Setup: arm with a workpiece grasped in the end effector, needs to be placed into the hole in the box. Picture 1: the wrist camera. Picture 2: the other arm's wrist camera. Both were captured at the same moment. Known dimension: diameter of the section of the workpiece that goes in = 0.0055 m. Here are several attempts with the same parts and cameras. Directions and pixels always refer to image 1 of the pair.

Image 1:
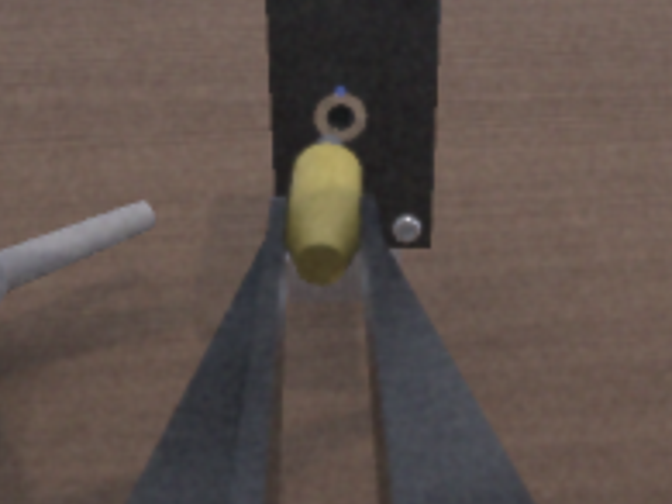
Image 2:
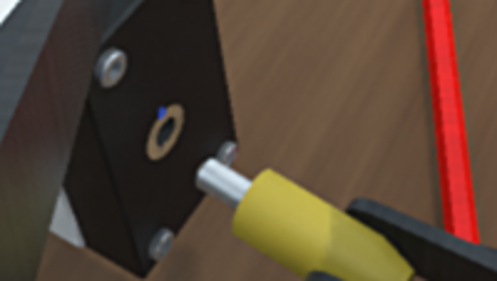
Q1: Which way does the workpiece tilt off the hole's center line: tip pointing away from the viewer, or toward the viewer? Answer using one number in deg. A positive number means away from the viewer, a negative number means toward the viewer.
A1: -4
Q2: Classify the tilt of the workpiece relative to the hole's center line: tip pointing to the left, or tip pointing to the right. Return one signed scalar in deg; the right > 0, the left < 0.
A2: 3
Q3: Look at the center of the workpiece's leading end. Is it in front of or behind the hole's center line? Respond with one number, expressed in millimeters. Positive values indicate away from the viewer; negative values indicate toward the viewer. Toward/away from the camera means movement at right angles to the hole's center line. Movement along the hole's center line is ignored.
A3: 2

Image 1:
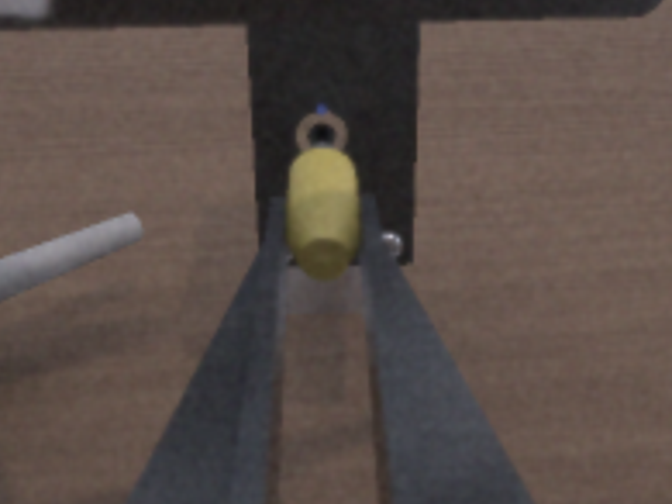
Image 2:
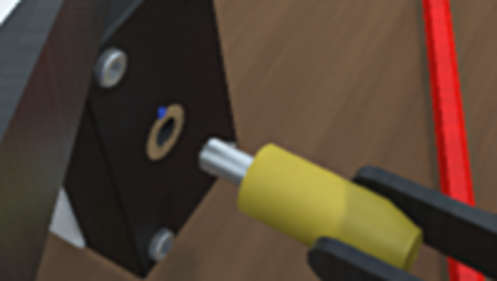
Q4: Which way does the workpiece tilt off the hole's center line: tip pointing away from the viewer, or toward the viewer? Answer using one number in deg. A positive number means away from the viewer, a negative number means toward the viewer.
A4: 0
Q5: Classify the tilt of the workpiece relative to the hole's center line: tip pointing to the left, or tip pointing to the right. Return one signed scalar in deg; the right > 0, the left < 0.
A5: 0
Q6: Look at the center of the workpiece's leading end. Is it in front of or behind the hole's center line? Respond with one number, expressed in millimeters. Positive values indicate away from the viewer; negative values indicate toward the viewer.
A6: 0

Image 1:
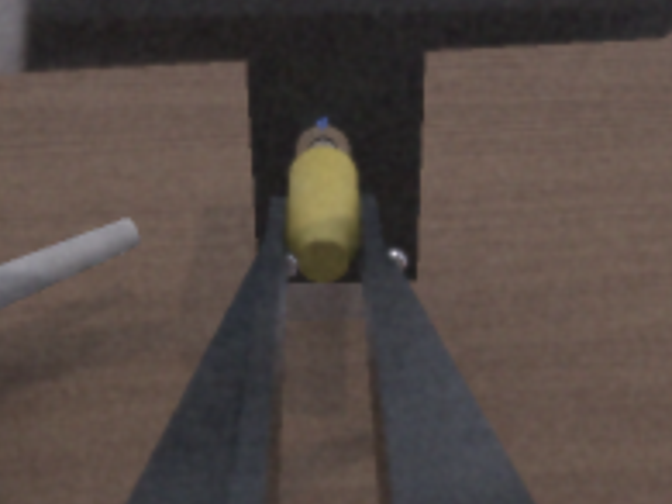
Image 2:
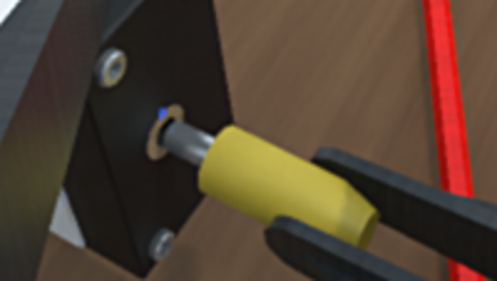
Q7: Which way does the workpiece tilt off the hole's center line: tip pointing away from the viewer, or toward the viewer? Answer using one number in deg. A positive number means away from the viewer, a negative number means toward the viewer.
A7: 0
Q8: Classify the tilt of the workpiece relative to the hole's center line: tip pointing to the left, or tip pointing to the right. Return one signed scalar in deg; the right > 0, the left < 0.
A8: 0
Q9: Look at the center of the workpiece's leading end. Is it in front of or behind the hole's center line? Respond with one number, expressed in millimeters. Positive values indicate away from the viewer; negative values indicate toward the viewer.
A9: 0

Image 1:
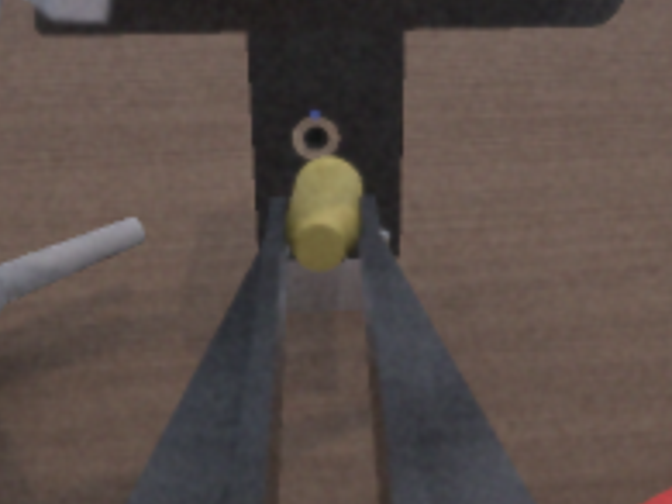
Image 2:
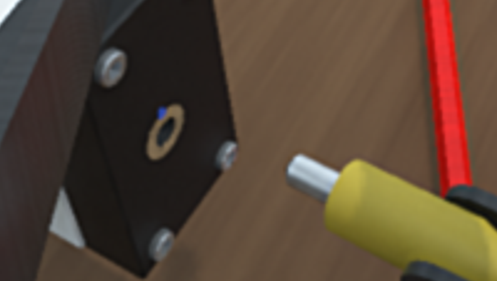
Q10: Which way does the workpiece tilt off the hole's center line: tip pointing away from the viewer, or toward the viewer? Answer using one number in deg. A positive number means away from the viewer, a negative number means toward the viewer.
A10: 7
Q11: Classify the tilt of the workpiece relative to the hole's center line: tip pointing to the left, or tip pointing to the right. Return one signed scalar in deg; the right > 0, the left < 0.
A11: 4
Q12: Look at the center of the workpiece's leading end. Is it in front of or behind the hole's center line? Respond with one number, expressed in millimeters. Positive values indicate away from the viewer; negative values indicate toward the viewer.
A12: -3

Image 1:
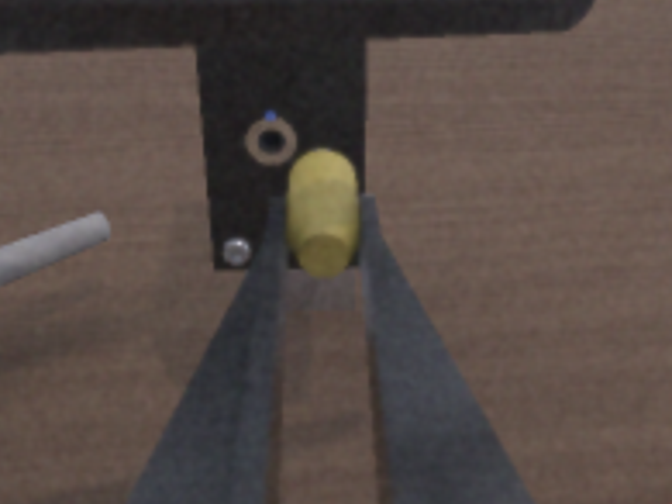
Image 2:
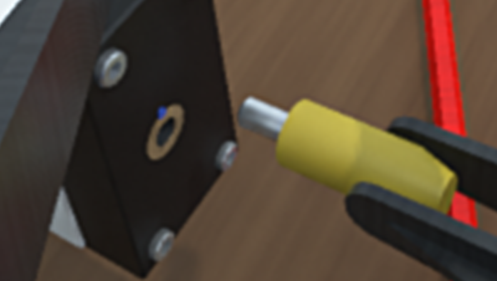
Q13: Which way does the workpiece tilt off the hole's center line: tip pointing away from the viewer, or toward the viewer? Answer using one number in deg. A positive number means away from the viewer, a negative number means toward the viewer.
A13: 3
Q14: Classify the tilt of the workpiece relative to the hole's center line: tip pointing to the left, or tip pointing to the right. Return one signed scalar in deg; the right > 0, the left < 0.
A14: 0
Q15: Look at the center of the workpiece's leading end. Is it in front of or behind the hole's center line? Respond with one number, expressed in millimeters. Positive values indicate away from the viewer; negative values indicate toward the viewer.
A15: -1
